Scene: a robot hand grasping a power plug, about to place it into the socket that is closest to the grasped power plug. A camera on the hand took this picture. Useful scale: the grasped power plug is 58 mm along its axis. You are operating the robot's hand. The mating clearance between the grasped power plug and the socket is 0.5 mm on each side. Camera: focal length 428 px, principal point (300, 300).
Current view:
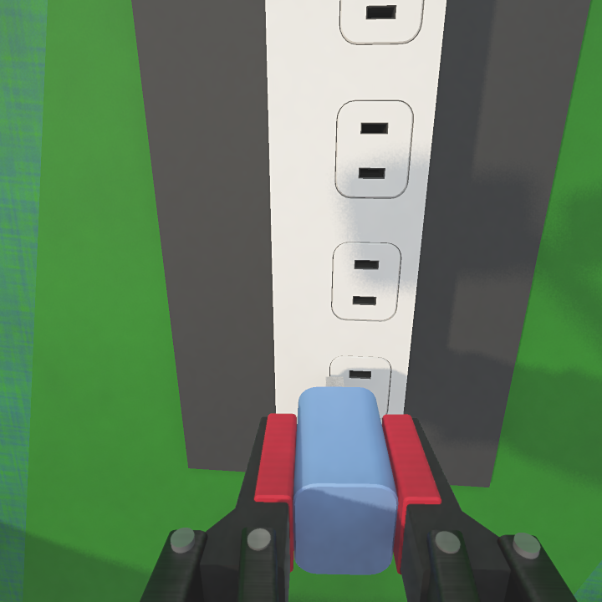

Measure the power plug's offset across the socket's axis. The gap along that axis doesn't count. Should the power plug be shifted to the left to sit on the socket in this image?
No
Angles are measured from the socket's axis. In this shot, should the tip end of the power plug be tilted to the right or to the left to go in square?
It should be tilted to the right.
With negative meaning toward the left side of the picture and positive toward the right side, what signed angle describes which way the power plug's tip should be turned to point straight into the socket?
+3°
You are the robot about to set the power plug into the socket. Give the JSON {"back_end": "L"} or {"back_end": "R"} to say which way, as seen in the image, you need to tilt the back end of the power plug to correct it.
{"back_end": "L"}
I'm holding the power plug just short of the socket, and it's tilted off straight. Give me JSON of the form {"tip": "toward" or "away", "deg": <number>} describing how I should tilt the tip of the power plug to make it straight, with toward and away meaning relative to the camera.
{"tip": "away", "deg": 2}
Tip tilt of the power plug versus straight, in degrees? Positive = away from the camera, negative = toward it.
-2°
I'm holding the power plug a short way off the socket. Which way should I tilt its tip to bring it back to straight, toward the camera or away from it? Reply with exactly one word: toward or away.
away
